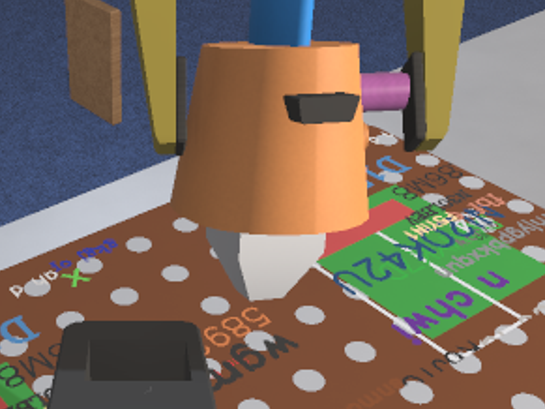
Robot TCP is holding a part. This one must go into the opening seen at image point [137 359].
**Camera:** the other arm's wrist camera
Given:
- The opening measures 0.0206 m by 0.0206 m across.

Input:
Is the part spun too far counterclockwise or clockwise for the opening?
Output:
Counterclockwise
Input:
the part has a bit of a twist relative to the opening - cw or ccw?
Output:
ccw
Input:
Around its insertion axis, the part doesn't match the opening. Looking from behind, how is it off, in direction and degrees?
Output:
Counter-clockwise by 16°
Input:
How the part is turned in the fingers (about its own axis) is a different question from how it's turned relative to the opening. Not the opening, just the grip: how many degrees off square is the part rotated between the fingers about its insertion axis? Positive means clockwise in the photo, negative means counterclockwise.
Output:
-16°
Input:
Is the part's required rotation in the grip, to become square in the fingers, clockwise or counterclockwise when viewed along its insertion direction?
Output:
Clockwise
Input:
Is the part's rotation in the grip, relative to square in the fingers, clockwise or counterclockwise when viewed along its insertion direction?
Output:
Counterclockwise
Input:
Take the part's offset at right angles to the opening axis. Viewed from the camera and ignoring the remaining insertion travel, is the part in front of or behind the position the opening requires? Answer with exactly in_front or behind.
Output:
behind
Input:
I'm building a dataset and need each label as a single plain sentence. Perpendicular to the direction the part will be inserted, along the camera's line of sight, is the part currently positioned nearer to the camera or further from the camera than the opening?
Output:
It is positioned further from the camera.
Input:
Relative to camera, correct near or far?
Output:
Near
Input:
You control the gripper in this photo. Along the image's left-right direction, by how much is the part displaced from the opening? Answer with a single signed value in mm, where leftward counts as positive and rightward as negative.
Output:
-24.9 mm
